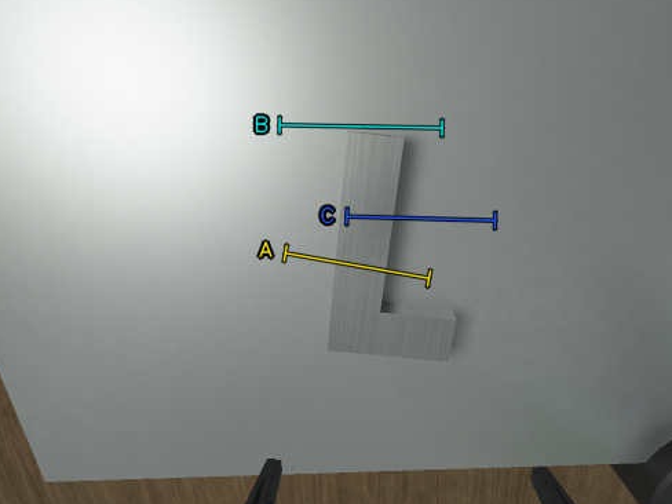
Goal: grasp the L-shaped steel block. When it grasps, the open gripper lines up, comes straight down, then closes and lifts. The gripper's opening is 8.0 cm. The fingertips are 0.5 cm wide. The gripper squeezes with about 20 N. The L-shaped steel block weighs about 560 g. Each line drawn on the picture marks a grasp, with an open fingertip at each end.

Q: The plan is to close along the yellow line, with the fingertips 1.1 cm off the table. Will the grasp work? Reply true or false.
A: true
